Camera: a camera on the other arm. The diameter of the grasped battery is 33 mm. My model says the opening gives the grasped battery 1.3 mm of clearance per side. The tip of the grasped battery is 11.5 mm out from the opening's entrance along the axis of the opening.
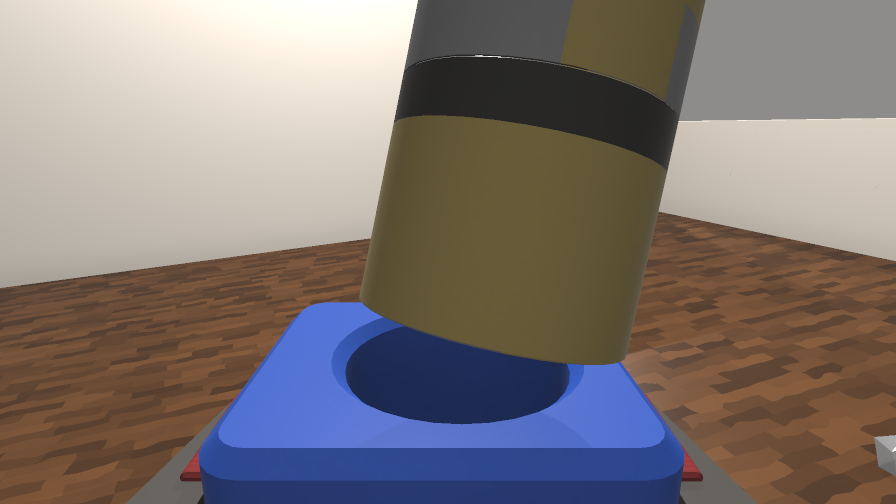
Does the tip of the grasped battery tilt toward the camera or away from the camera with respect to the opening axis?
toward

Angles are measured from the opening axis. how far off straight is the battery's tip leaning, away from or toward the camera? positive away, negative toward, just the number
-13°

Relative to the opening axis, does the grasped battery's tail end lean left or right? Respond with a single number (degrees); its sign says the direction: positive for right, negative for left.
11

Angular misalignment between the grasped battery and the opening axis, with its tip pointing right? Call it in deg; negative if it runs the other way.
-11

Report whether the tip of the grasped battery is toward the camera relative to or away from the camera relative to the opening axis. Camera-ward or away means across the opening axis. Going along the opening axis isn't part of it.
toward

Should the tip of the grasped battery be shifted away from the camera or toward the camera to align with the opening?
away

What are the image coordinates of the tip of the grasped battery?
[489, 322]

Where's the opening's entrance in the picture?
[456, 351]

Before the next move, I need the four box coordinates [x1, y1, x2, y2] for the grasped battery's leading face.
[358, 291, 625, 367]

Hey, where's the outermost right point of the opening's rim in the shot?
[568, 354]

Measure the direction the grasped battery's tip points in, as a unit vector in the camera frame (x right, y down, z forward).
[-0.20, 0.98, 0.04]

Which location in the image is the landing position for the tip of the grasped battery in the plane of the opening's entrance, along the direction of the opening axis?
[486, 404]

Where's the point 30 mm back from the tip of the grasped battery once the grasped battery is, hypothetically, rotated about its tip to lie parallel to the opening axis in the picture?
[495, 70]
